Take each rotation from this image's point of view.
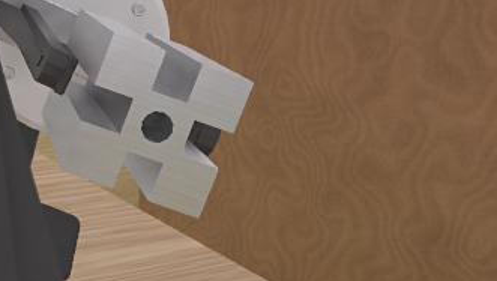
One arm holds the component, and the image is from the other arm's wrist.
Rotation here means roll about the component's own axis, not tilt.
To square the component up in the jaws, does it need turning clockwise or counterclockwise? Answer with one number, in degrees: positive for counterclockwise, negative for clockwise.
-4.8
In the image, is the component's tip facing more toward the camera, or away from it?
Toward
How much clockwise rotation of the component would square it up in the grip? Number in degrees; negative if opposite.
4.8
